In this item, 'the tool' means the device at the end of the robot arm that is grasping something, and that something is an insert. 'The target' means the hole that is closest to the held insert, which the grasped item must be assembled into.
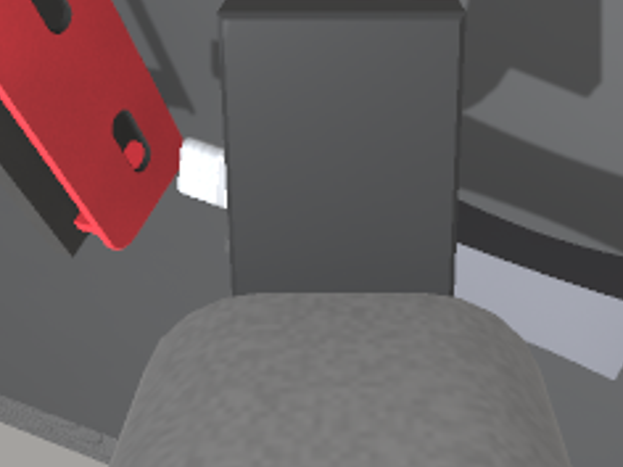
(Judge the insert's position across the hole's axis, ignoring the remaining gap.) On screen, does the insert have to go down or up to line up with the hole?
Up
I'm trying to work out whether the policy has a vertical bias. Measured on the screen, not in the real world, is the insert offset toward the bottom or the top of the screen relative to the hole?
Bottom
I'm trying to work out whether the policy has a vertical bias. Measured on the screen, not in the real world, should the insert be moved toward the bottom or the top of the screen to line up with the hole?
Top
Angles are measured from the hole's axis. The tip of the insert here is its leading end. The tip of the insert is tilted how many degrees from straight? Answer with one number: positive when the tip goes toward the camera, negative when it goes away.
+16°
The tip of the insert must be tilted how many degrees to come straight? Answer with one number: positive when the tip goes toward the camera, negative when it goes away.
-16°
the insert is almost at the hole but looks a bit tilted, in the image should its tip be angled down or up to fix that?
its tip should be angled down.
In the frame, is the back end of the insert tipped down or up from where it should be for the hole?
down
